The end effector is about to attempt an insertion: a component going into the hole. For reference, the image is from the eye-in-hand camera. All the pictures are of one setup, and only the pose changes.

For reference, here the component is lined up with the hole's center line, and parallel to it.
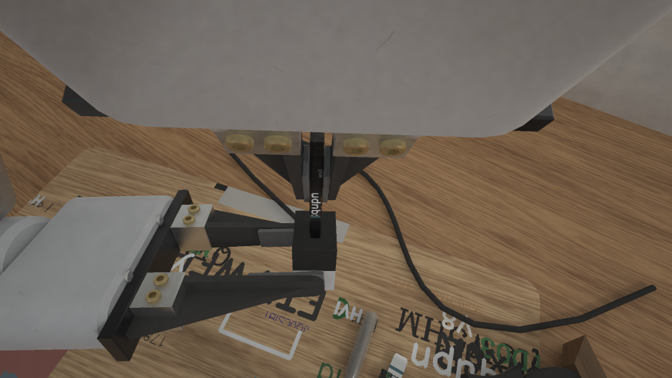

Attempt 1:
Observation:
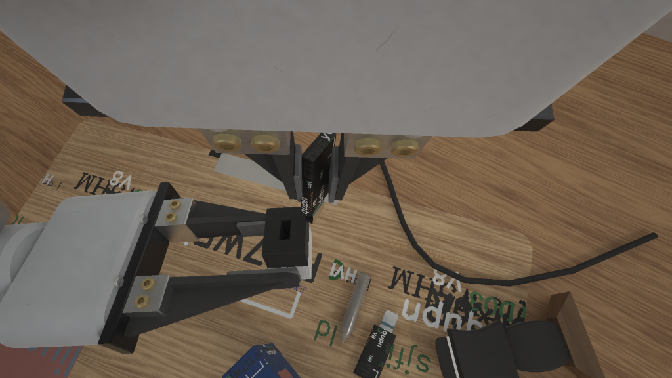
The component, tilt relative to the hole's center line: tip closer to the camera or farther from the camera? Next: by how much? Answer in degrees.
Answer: farther, 2.9°
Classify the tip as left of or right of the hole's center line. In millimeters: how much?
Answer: right, 13.9 mm
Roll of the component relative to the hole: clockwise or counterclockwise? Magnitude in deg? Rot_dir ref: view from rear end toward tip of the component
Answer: clockwise, 30.6°
